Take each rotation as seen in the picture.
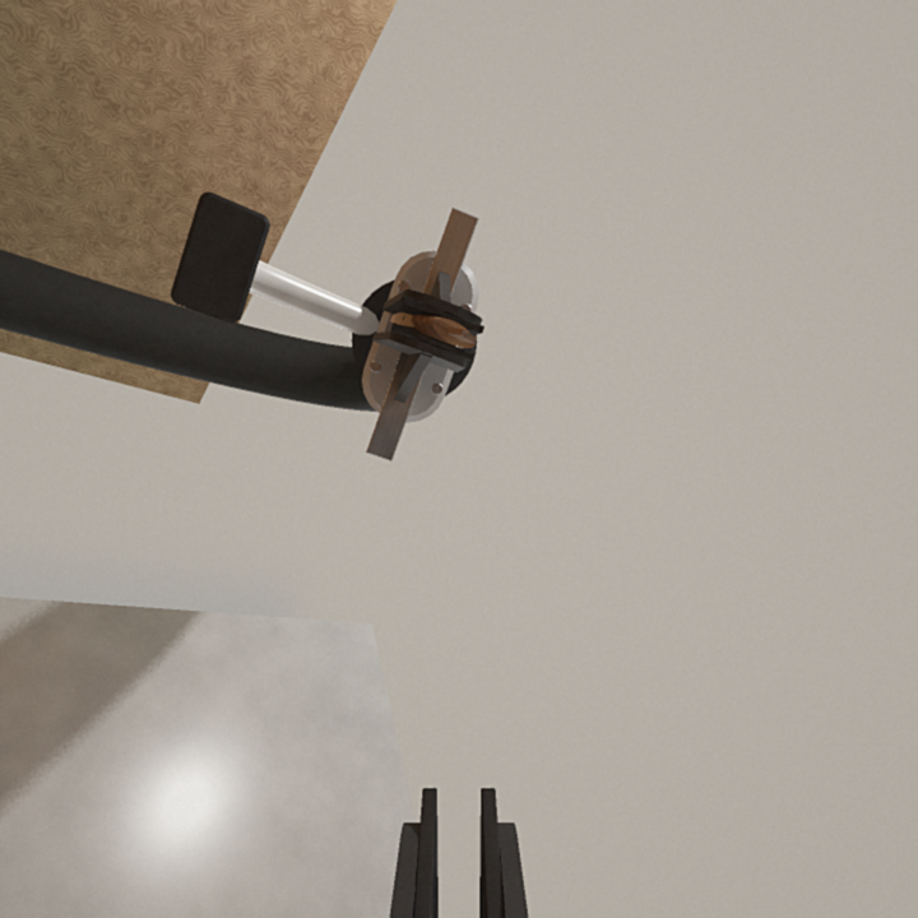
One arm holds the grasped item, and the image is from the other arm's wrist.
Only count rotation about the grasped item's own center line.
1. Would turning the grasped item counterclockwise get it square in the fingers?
yes
